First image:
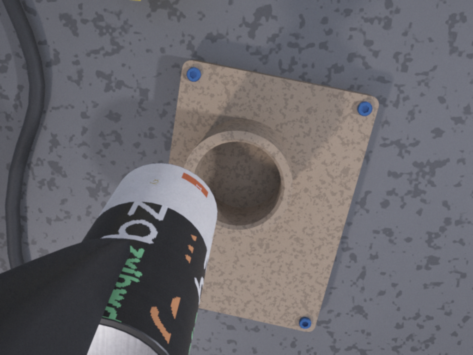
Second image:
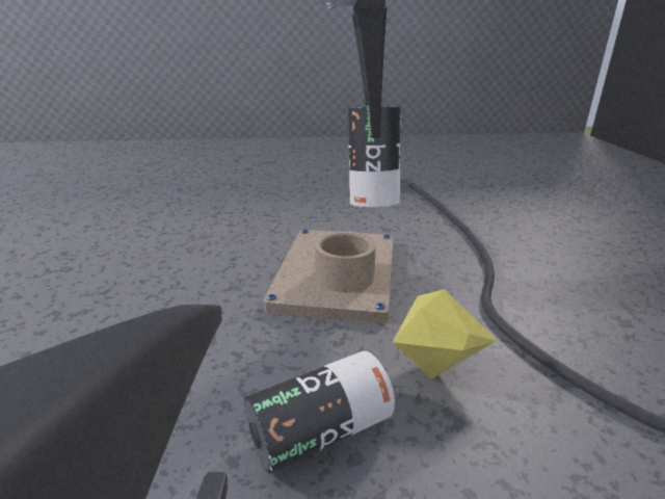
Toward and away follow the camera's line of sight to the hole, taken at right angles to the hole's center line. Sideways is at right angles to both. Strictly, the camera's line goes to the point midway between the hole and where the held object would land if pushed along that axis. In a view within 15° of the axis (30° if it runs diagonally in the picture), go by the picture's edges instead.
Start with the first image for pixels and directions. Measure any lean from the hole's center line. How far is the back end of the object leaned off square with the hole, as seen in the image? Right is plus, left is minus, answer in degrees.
6°
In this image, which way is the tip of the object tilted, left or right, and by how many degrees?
Left, 6 degrees
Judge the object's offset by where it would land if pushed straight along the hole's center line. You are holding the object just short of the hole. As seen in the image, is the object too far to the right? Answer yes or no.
No
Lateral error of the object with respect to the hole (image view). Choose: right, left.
Left
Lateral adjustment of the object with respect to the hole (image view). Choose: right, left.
Right
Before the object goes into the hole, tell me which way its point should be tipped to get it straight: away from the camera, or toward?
Away
